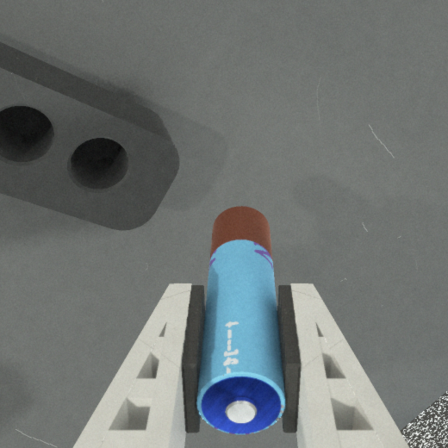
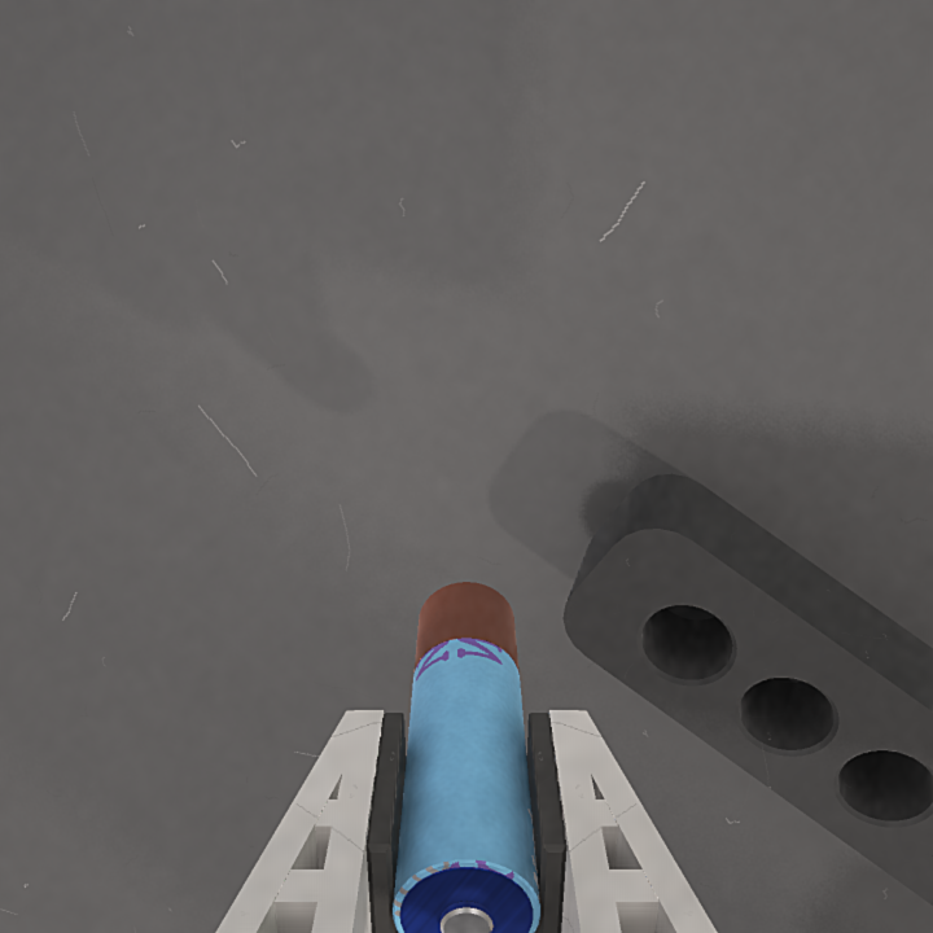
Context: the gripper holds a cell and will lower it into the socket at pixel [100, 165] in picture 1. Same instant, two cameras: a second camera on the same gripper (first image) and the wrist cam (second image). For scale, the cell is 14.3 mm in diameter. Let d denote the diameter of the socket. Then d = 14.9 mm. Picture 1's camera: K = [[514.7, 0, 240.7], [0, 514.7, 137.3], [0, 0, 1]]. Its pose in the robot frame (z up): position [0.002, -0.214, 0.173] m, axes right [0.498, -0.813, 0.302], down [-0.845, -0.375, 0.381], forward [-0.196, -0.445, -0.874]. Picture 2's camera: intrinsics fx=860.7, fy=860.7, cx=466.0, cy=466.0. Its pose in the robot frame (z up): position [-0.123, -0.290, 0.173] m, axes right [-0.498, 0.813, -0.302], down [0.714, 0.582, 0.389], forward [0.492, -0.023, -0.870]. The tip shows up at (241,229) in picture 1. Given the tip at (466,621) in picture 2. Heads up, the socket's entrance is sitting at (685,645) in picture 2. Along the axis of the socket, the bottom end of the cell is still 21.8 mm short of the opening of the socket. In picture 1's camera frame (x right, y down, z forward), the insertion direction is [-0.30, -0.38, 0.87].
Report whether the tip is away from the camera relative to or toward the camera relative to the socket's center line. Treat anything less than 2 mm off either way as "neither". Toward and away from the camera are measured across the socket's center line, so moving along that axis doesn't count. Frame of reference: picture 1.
away
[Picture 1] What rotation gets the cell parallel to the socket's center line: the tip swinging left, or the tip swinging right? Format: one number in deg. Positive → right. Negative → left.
-17.1
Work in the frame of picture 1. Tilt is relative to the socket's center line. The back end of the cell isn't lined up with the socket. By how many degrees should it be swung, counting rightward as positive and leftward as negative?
+17.1°
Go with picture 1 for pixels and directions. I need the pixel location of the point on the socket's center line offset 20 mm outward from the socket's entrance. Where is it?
(105,203)
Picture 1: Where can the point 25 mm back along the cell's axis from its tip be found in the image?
(241,299)
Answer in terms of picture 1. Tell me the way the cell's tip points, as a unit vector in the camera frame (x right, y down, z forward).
[0.00, -0.40, 0.91]
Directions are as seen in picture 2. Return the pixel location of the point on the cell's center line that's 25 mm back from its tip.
(466,737)
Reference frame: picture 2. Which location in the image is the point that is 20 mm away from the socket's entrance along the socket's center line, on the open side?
(674,723)
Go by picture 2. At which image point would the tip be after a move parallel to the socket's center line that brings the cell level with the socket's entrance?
(504,552)
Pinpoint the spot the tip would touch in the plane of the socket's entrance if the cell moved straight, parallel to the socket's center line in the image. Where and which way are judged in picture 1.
(218,189)
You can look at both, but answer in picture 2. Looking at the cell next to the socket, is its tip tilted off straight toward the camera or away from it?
Its tip is tilted off away from the camera.
